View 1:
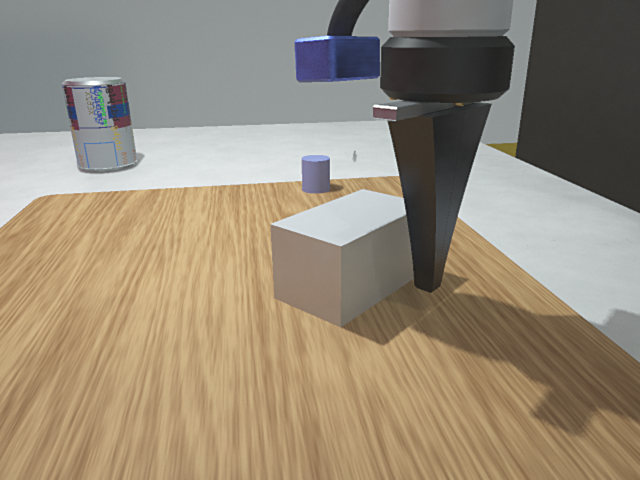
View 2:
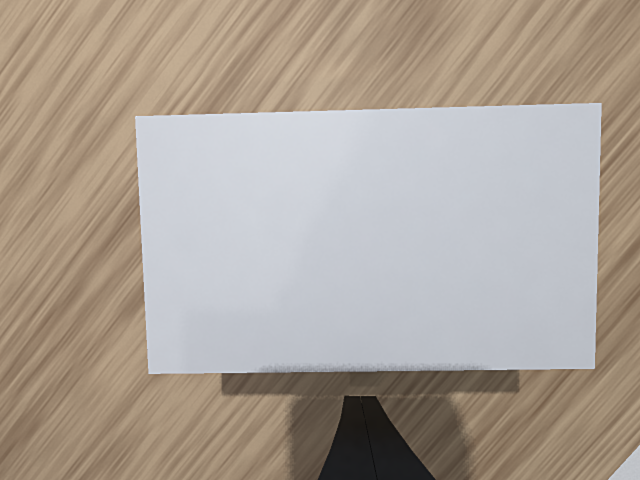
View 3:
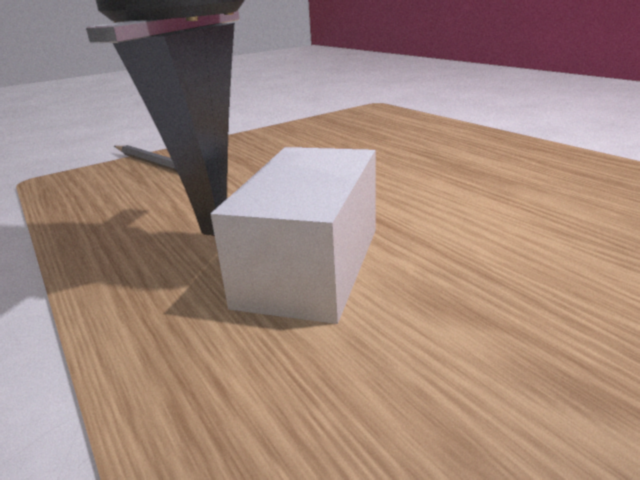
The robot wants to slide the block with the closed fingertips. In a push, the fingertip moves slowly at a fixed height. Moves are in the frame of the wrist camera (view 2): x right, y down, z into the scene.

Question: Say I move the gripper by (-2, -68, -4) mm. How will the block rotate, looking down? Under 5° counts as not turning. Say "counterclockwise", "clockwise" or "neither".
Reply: neither

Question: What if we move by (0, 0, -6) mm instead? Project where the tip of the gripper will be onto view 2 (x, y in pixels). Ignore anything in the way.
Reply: (361, 422)
